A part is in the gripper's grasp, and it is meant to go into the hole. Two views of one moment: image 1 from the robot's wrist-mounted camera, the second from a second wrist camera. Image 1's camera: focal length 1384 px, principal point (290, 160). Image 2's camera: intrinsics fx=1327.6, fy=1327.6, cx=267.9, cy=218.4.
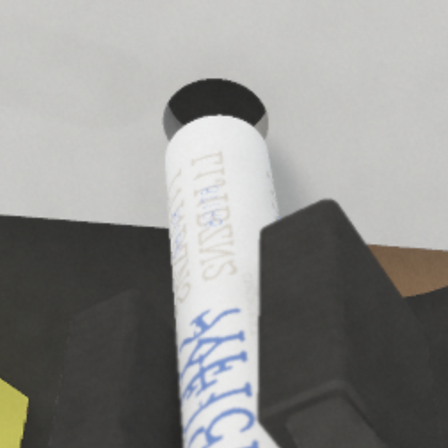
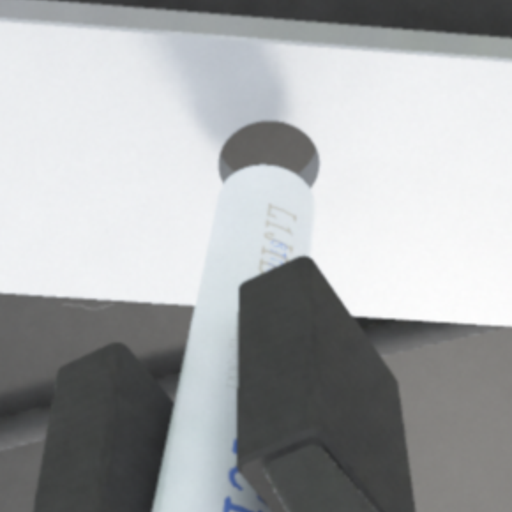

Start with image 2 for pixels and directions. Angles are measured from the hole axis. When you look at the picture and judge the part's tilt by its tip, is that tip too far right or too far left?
The tip is too far right.
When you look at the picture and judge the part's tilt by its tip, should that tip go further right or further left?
The tip should go further left.
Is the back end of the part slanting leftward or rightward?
It slants leftward.
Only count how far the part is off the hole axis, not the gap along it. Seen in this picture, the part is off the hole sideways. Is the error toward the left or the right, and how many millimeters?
Toward the left, 0.6 mm
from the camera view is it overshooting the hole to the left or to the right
to the left
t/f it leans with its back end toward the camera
false
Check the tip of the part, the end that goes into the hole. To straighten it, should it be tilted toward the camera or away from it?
Away from it
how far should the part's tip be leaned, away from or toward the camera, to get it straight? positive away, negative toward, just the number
+2°
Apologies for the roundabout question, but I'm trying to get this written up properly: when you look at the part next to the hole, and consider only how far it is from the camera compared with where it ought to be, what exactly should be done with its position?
Move it closer to the camera
